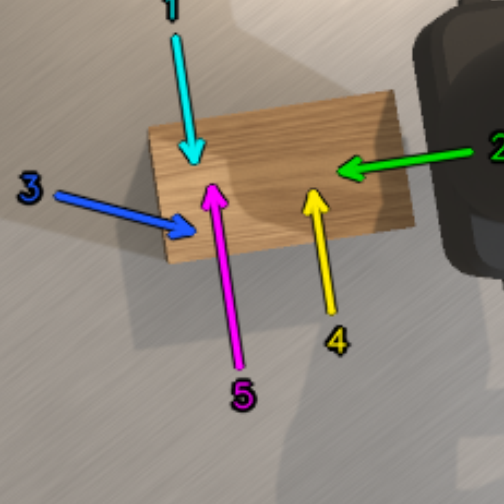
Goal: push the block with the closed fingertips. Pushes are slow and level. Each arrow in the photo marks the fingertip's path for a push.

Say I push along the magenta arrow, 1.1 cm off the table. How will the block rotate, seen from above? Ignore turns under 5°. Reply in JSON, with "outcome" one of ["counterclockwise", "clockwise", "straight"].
{"outcome": "clockwise"}
